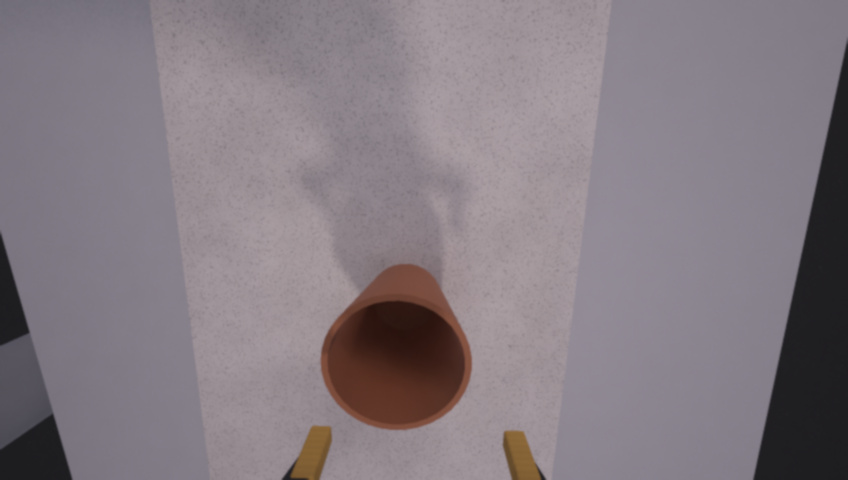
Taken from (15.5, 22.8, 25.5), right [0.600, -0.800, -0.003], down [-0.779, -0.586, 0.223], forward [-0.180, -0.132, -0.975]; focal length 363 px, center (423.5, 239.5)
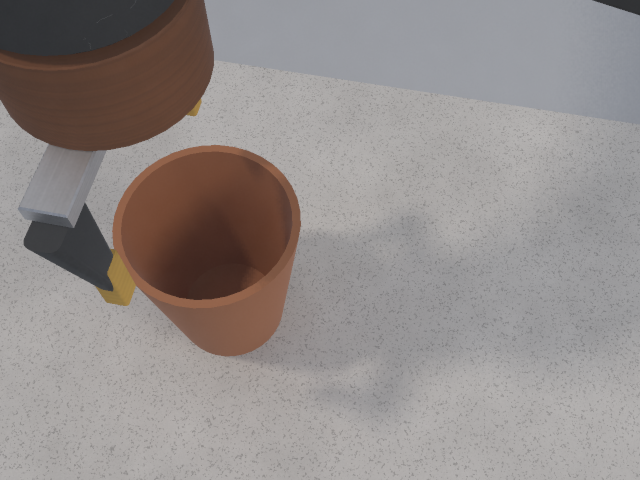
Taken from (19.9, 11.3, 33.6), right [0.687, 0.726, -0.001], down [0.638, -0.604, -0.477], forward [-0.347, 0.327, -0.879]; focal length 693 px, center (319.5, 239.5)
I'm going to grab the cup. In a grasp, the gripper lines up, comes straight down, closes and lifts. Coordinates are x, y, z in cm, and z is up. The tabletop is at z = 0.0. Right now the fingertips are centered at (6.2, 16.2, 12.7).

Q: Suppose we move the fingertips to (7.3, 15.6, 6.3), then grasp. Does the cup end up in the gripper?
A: Yes.
